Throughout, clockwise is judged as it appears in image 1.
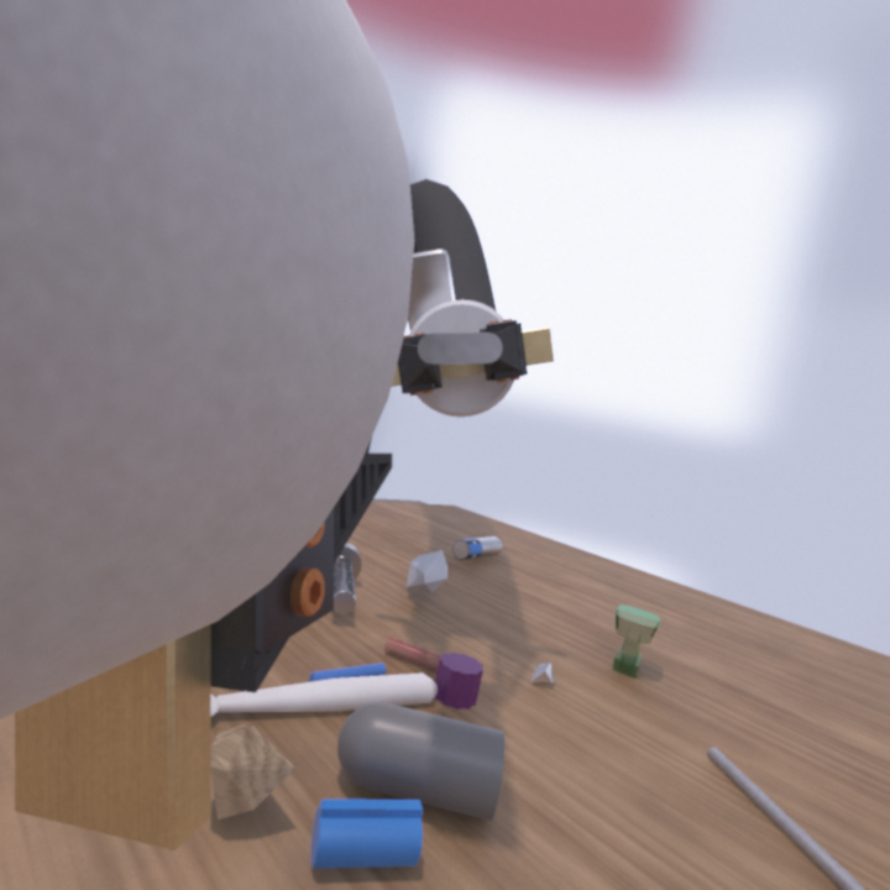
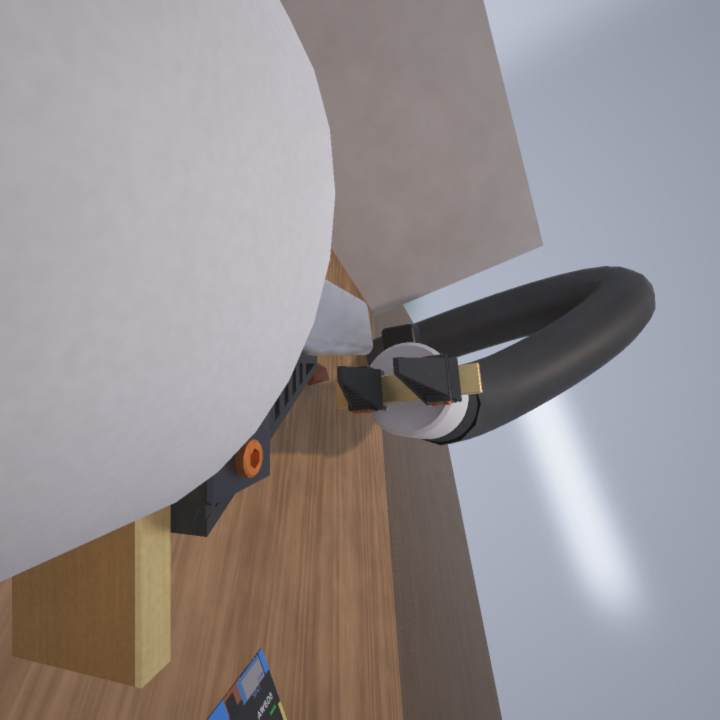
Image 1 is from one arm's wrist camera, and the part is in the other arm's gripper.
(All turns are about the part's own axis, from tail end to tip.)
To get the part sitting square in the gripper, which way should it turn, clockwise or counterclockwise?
Counterclockwise
